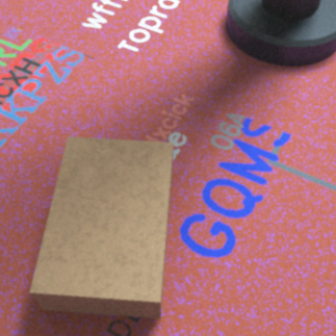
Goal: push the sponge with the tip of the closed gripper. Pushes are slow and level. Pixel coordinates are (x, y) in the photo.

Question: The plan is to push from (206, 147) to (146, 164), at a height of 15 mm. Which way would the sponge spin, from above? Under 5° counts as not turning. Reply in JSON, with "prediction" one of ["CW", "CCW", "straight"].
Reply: {"prediction": "CCW"}
